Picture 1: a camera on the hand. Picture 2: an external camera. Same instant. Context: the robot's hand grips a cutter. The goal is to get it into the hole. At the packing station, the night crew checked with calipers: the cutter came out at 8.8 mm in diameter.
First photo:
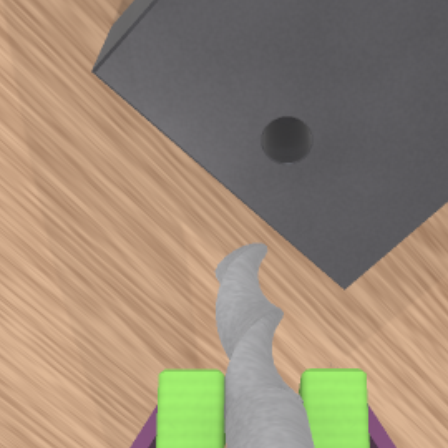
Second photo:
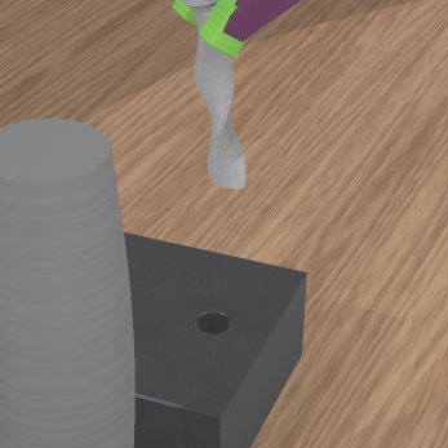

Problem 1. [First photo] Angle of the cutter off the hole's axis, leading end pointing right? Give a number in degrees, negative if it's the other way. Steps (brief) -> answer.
Leading end at (241, 261)
30 mm back along its center line: (256, 358)
If it were straight, that would be at (236, 383)
The difference has a component of 20.3 px right
At about 8.37 px/mm, that's 20.3 / 8.37 = 2.4 mm
Its rear end leans asin(2.4 / 30) = 5° that way, so its leading end points left
Final answer: -5
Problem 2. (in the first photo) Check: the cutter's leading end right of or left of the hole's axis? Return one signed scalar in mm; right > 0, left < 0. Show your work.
Leading end at (241, 261), hole at (286, 140)
Gap along the axis ≈ 44.6 mm
Pushed straight in, it lands at (245, 142)
Its miss has a component of 41.2 px left
Scale that way ≈ 5.42 px/mm
Offset = 41.2 / 5.42 = 7.6 mm
Final answer: -7.6
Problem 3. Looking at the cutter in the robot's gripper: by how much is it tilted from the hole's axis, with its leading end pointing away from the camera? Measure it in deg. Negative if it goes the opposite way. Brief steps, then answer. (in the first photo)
If it were straight, the cutter would be seen about 29° from end-on
It's seen about 23° from end-on
Its rear end leans 29 - 23 = 6° closer to the camera, so its leading end points farther from the camera
Final answer: 6
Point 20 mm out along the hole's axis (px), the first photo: (289, 187)
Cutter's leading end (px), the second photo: (228, 183)
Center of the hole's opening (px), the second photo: (213, 322)
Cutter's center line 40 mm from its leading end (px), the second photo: (205, 18)
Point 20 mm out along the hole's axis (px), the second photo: (213, 256)
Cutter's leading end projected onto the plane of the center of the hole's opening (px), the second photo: (226, 338)
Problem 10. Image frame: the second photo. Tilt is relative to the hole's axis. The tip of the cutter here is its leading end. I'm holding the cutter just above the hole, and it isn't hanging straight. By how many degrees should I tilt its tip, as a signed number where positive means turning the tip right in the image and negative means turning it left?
-8°
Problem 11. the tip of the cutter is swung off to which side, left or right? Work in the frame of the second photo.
right
